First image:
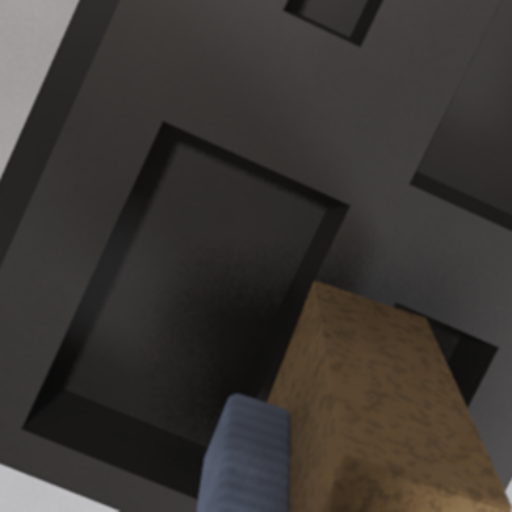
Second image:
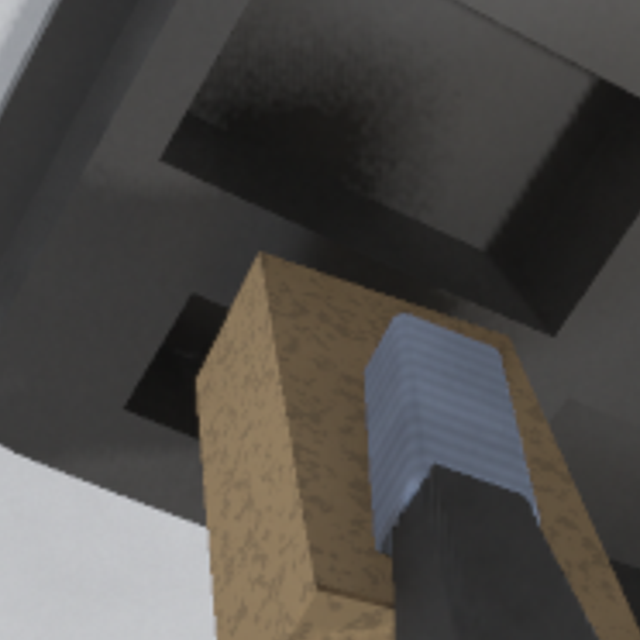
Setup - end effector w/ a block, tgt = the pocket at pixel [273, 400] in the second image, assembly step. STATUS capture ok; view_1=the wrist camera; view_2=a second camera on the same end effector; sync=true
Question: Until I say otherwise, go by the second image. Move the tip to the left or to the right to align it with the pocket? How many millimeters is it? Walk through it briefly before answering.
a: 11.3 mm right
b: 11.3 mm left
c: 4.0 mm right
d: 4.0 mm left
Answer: Tip at [353, 357], pocket at [273, 400]
Gap along the axis ≈ 10.0 mm
Pushed straight in, it lands at [343, 316]
Its miss has a component of 84.8 px to the right
Scale that way ≈ 7.52 px/mm
Offset = 84.8 / 7.52 = 11.3 mm
Answer: b
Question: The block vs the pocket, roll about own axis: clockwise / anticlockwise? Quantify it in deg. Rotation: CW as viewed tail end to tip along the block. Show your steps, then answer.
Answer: Across its tip, its midline runs from [230, 316] to [470, 394]
Matched to the pocket, that would run from [235, 307] to [464, 402]
So it's rolled about 5° anticlockwise
Answer: 5 degrees anticlockwise
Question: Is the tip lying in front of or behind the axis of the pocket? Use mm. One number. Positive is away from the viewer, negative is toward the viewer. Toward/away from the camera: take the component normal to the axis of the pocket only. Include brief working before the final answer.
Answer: The second image: tip at [353, 357], pocket at [273, 400]
The first image: tip at [333, 392], pocket at [404, 411]
Let g be the gap along the axis, d the offset away from the second image's camera, and s the offset to the right in the second image
s ≈ 11.3 mm
In the second image it looks -3.9 mm out along the axis: 0.57 g + 0.82 d - 0.04 s = -3.9
In the first image it looks -10.3 mm across the axis (right is positive): 1.0 d + 0.07 s = -10.3
Solving: g = 9.9 mm, d = -11.1 mm
Answer: -11.1
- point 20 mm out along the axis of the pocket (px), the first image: [421, 466]
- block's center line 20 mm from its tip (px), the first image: [343, 449]
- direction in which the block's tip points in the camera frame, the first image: [-0.07, -0.16, 0.98]
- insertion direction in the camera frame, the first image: [-0.07, -0.16, 0.98]
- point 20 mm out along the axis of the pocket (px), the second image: [287, 490]
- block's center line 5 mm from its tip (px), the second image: [359, 379]
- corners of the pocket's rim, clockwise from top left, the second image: [192, 292], [423, 389], [347, 496], [122, 409]
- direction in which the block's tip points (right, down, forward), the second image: [-0.14, -0.32, 0.94]
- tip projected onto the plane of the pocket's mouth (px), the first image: [329, 368]
